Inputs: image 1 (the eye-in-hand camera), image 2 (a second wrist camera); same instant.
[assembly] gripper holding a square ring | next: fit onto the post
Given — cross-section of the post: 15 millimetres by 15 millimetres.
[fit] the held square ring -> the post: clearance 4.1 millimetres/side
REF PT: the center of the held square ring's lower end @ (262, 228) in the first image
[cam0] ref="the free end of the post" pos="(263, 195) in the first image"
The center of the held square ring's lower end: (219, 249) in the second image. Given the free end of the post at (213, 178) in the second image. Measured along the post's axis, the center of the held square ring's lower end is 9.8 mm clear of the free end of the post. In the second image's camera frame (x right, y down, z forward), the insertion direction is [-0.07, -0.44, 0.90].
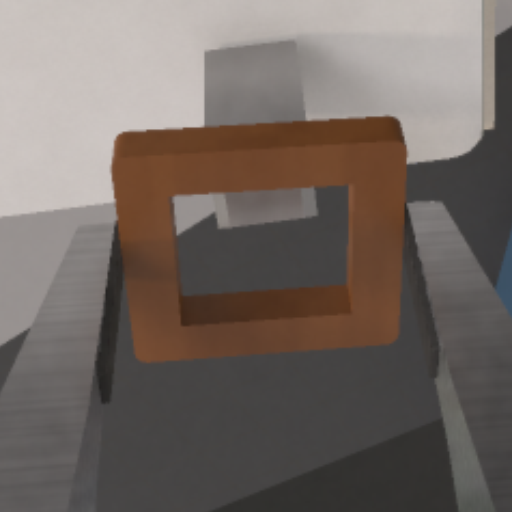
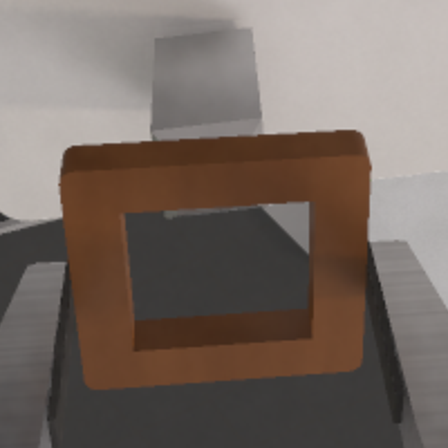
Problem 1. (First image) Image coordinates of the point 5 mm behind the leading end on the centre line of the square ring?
(264, 257)
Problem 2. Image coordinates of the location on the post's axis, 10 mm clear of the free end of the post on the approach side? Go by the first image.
(267, 249)
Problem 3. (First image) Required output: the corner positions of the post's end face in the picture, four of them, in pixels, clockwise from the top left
(220, 172), (297, 162), (304, 217), (230, 227)
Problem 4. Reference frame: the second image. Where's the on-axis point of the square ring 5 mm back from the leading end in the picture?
(220, 278)
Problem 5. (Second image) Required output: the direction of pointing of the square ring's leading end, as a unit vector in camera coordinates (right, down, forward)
[-0.08, -0.47, 0.88]
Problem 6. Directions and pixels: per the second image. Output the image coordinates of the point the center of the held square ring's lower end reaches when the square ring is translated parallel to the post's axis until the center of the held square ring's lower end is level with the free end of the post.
(217, 200)
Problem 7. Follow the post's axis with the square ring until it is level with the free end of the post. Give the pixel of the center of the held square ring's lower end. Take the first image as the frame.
(259, 177)
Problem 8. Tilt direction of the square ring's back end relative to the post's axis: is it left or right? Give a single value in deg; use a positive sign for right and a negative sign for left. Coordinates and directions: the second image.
1
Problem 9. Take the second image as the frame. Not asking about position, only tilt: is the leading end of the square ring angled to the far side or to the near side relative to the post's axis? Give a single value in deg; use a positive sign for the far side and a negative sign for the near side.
-2
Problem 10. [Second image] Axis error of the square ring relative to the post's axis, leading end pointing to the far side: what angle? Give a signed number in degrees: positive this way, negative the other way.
-2
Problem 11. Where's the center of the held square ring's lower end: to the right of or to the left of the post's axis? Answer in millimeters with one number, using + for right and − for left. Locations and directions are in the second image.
0.5
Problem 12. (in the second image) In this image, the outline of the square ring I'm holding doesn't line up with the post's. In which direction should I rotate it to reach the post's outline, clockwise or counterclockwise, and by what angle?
Counterclockwise, 5°.
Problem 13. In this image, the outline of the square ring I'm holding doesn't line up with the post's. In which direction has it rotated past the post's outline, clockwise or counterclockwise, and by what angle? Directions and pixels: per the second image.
Clockwise, 5°.
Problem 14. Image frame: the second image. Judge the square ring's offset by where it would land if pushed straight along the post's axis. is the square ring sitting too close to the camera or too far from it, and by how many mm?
too far from the camera, 3.7 mm
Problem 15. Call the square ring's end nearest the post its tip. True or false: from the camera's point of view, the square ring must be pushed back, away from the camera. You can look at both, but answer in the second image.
False
